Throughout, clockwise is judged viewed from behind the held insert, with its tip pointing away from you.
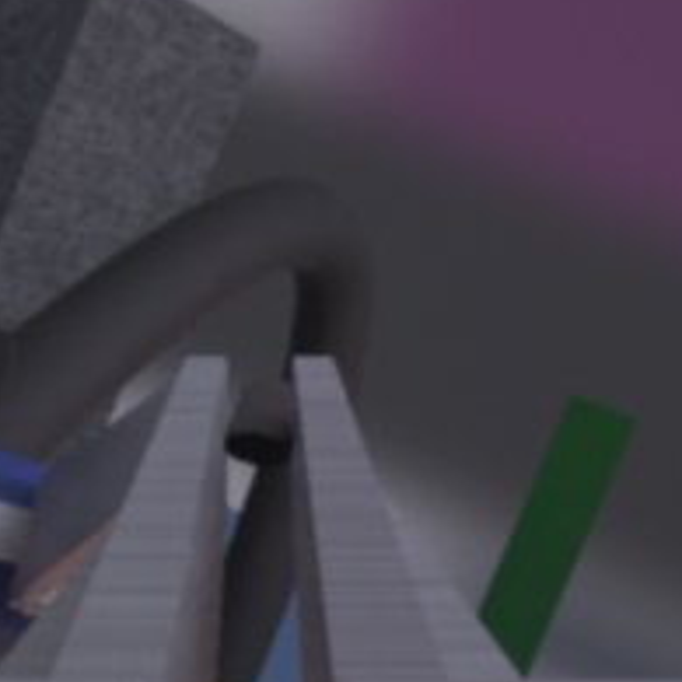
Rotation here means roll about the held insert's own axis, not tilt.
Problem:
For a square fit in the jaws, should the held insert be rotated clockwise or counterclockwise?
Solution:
counterclockwise
